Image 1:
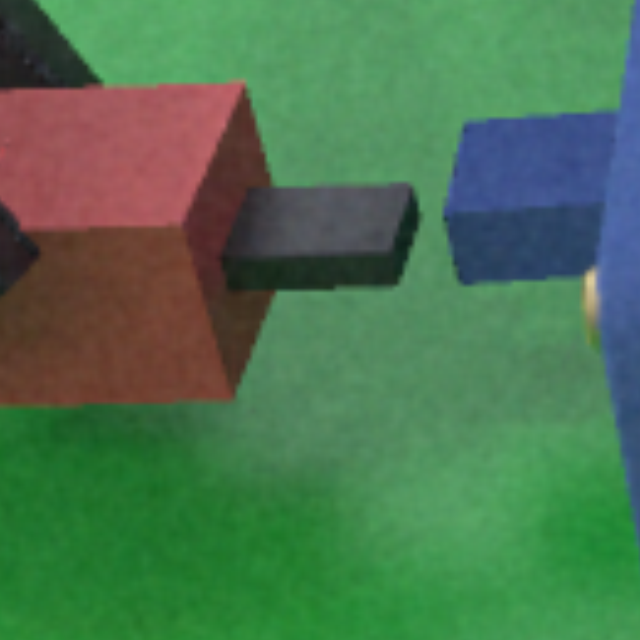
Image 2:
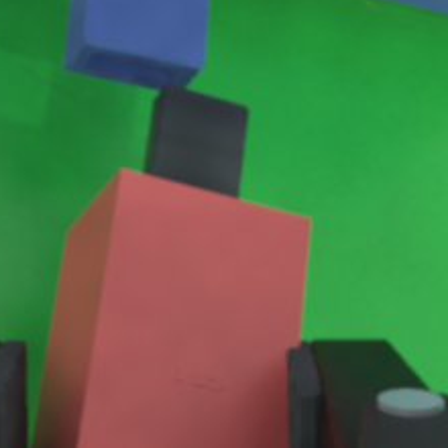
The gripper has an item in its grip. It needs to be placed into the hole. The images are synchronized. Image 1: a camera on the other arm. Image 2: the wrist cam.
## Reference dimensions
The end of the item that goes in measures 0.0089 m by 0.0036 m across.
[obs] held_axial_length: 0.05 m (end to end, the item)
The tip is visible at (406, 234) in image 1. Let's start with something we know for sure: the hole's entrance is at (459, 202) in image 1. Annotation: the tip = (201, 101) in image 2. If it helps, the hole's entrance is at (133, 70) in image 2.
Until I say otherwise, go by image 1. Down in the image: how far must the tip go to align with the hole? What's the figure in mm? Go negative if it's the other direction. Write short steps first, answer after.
Tip at (406, 234), hole at (459, 202)
Gap along the axis ≈ 2.9 mm
Pushed straight in, it lands at (443, 231)
Its miss has a component of 28.3 px down in the image
Scale that way ≈ 12.77 px/mm
Offset = 28.3 / 12.77 = 2.2 mm
=> -2.2

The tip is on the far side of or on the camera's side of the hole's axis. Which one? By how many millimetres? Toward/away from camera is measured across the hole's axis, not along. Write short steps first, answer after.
Image 1: tip at (406, 234), hole at (459, 202)
Image 2: tip at (201, 101), hole at (133, 70)
Let g be the gap along the axis, d the offset away from image 1's camera, and s the offset downward in image 1
s ≈ 2.2 mm
In image 1 it looks 4.2 mm out along the axis: 0.98 g - 0.2 d = 4.2
In image 2 it looks 6.9 mm across the axis (right is positive): -0.93 d + 0.36 s = 6.9
Solving: g = 2.9 mm, d = -6.6 mm
=> 6.6 mm to the camera's side

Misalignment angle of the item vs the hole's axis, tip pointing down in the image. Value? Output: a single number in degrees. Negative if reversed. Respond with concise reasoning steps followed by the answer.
Tip at (406, 234)
20 mm back along its center line: (153, 242)
If it were straight, that would be at (148, 252)
The difference has a component of 9.9 px up in the image
At about 12.92 px/mm, that's 9.9 / 12.92 = 0.8 mm
Its back end leans asin(0.8 / 20) = 2° that way, so its tip points down in the image
=> +2

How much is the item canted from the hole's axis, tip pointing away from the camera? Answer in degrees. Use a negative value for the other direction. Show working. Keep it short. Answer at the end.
Tip at (406, 234)
20 mm back along its center line: (153, 242)
If it were straight, that would be at (148, 252)
The difference has a component of 4.4 px away from the camera
At about 4.14 px/mm, that's 4.4 / 4.14 = 1.1 mm
Its back end leans asin(1.1 / 20) = 3° that way, so its tip points towards the camera
=> -3
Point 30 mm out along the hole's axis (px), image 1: (85, 228)
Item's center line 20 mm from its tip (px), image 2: (175, 294)
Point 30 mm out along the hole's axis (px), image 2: (107, 367)
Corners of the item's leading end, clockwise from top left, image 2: (166, 83), (248, 106), (235, 120), (155, 97)
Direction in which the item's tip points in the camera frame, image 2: [0.12, -0.89, 0.44]
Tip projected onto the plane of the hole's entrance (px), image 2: (203, 75)
